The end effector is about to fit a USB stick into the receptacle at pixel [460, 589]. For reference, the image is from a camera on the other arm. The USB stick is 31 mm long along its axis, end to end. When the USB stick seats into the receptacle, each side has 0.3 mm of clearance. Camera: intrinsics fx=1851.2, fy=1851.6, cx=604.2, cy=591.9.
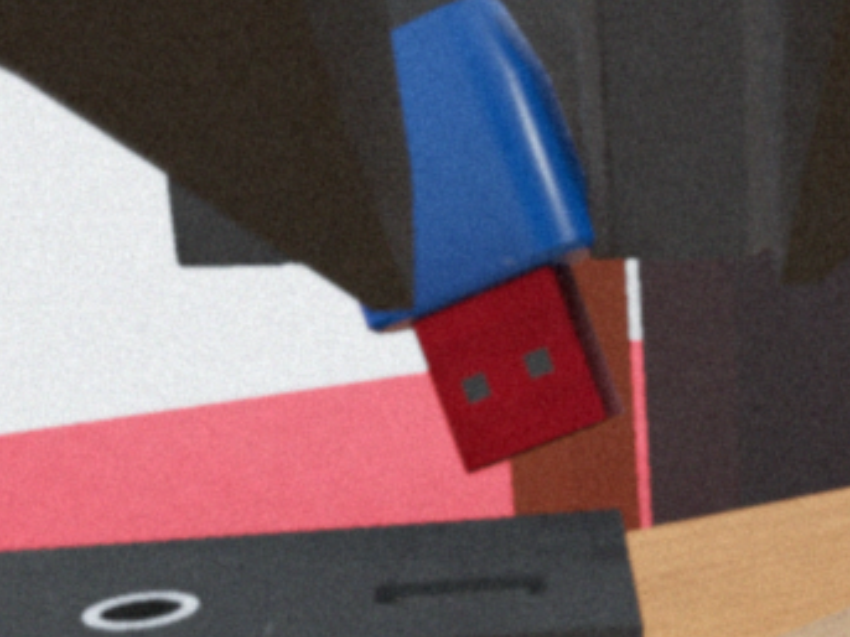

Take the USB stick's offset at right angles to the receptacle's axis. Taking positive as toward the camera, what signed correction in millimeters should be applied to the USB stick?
+5 mm

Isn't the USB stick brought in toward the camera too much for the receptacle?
No

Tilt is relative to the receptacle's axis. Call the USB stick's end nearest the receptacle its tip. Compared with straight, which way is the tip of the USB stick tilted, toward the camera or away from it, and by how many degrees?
Toward the camera, 15°

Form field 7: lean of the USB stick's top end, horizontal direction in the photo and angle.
Left, 16°

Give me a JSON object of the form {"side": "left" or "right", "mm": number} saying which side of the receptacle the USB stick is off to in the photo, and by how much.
{"side": "right", "mm": 7}

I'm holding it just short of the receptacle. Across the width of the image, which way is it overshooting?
To the right.
